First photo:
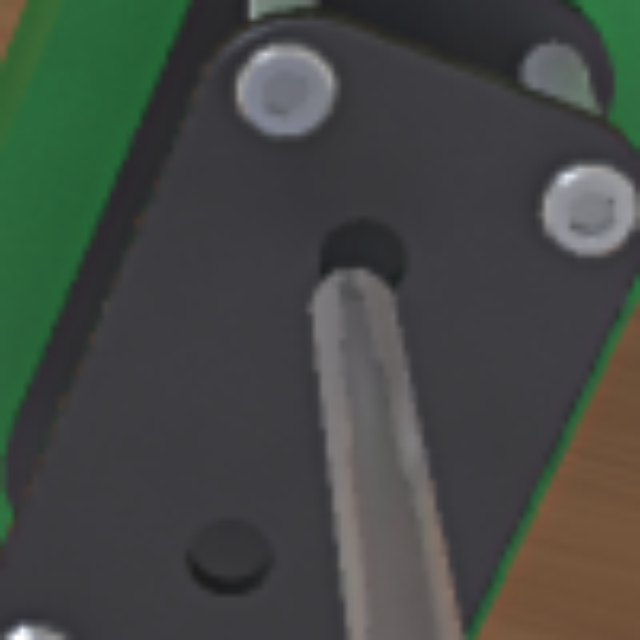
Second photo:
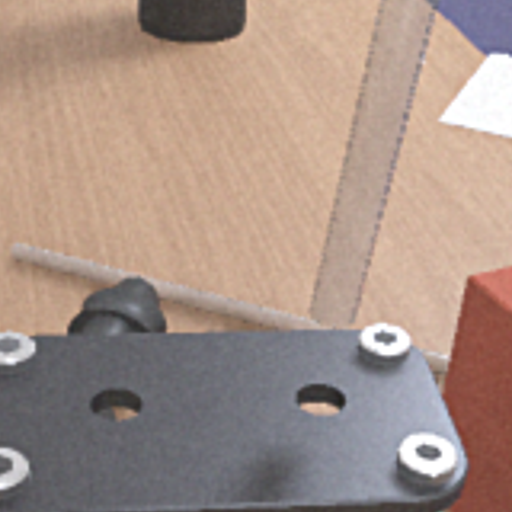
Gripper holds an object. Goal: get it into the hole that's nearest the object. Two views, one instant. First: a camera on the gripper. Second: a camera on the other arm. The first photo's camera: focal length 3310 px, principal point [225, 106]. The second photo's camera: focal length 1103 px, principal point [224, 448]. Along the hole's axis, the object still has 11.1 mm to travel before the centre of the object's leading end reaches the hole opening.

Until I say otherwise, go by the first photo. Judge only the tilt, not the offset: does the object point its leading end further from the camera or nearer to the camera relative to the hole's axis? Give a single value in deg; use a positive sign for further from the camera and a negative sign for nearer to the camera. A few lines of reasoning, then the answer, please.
If it were straight, the object would be seen about 22° from end-on
It's seen about 15° from end-on
Its tail end leans 22 - 15 = 7° nearer to the camera, so its leading end points further from the camera
So: +7
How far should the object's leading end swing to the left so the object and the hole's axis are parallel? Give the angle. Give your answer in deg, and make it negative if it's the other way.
-1
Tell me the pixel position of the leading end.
[352, 309]
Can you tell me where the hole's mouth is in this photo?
[362, 260]
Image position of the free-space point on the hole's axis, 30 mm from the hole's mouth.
[376, 434]
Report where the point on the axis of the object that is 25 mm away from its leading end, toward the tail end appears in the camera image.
[370, 419]
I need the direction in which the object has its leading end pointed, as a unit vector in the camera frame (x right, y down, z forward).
[0.00, -0.20, 0.98]
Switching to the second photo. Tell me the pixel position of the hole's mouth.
[320, 399]
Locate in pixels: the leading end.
[331, 316]
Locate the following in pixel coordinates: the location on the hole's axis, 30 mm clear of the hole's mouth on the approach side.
[349, 170]
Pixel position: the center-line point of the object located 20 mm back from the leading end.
[371, 153]
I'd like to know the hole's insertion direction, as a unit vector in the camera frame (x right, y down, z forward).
[-0.04, 0.77, 0.64]
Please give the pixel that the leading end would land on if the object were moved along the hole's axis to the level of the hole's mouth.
[322, 392]
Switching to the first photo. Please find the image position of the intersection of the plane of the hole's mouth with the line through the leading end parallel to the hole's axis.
[348, 250]
